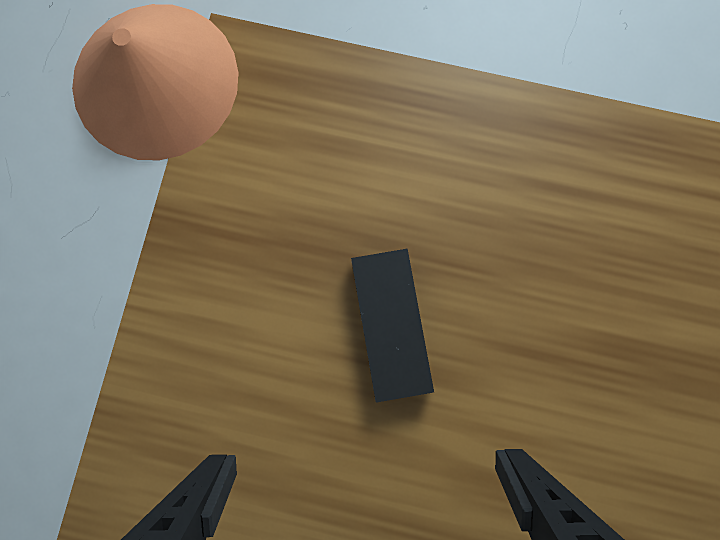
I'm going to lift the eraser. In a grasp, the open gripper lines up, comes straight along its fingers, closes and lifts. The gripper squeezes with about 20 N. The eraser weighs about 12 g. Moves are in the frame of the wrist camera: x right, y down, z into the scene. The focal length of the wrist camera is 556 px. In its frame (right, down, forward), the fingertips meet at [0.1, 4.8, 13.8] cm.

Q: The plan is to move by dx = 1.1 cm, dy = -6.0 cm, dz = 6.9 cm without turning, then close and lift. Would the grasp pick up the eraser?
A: No.

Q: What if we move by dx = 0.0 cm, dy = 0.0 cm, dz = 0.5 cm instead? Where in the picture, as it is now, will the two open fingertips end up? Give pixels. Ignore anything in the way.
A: [241, 456] and [489, 452]

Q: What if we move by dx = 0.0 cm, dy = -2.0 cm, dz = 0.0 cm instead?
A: [236, 382] and [494, 377]

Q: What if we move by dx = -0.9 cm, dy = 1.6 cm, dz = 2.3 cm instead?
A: [221, 492] and [443, 488]

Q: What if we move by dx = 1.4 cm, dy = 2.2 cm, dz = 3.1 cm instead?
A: [304, 501] and [516, 497]
